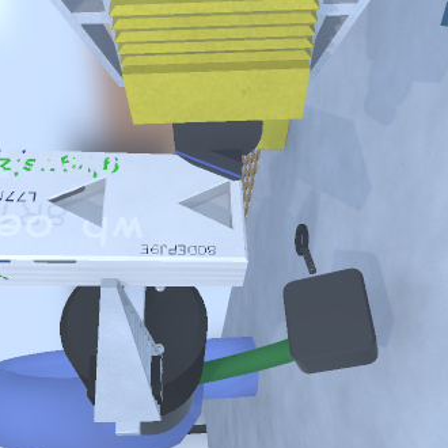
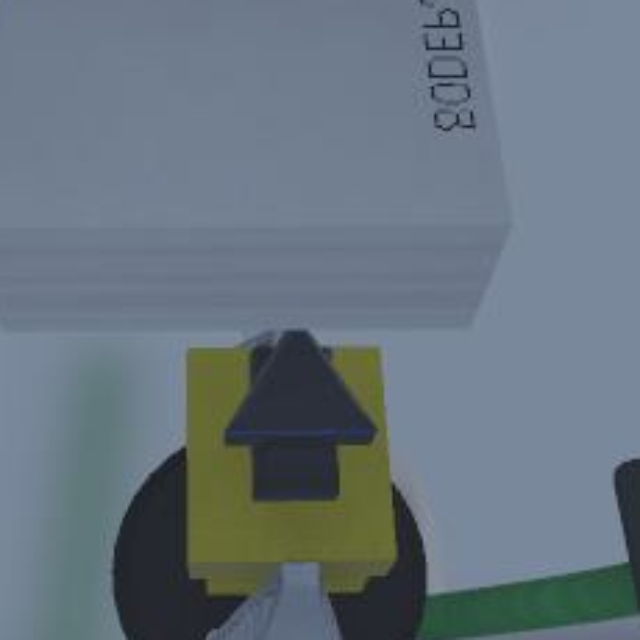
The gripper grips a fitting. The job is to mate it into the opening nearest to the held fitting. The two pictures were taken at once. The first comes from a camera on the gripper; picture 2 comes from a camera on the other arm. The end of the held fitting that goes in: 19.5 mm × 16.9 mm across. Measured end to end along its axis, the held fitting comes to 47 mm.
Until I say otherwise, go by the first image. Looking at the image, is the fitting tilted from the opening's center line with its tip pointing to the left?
No

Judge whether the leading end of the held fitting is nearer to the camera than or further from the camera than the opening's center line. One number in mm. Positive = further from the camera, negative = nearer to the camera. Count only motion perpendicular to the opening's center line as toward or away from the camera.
-8

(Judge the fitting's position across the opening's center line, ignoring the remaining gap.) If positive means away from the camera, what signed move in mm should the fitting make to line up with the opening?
+8 mm
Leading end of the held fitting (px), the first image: (219,163)
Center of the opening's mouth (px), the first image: (213,202)
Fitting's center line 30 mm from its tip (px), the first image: (215,55)
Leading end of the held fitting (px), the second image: (301,376)
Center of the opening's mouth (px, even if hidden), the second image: (233,250)
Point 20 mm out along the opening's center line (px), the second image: (234,356)
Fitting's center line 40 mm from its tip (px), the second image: (282,479)
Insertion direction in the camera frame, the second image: [0.00, -0.42, -0.91]
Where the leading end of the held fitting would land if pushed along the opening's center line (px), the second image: (317,247)
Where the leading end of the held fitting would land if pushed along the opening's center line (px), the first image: (213,223)

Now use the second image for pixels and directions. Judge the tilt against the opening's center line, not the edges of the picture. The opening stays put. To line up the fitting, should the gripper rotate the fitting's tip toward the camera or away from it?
Rotate the tip 5° away from the camera.

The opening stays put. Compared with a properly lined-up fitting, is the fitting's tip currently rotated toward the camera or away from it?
The tip is rotated 5° toward the camera.
